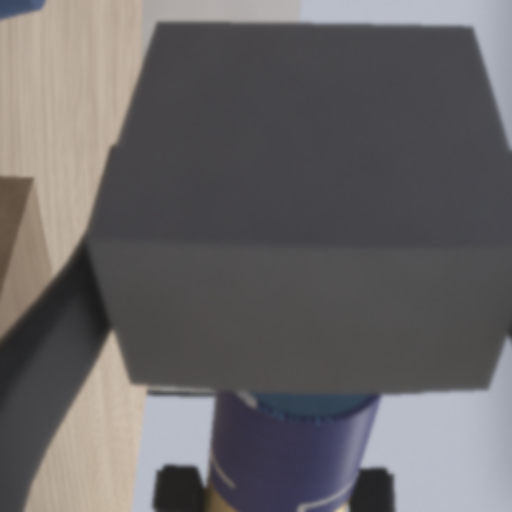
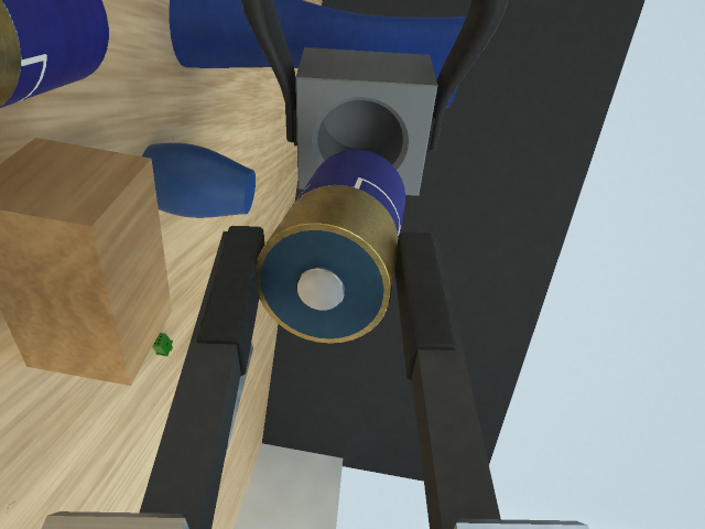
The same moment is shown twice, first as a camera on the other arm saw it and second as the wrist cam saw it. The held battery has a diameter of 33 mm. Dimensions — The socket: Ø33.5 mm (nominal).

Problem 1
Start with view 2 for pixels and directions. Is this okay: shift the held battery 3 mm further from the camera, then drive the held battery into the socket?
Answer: No. That move goes the wrong way. Tilt the held battery's rear end 7° to the right and 13° further from the camera, pivoting on its leading end. Shift the held battery 3 mm nearer to the camera. Then push it straight in.

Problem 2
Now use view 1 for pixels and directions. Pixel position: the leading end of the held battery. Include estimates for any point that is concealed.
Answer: (304, 359)

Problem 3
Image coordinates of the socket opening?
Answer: (306, 265)

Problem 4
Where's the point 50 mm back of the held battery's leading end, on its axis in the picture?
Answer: (274, 503)

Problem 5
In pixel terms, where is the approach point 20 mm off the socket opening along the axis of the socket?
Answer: (305, 336)

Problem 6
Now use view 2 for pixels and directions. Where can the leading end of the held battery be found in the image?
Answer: (357, 196)

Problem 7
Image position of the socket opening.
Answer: (360, 143)

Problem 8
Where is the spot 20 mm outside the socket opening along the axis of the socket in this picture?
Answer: (359, 170)

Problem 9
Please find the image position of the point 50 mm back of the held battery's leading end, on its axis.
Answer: (329, 265)

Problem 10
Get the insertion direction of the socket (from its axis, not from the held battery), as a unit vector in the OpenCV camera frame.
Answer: [0.04, -0.66, 0.75]

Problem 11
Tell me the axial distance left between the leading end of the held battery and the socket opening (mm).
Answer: 32 mm

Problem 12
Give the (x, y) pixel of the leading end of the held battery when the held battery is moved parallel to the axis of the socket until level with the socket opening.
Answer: (358, 150)

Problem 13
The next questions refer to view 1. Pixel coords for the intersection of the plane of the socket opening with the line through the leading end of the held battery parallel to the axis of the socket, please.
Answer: (305, 252)
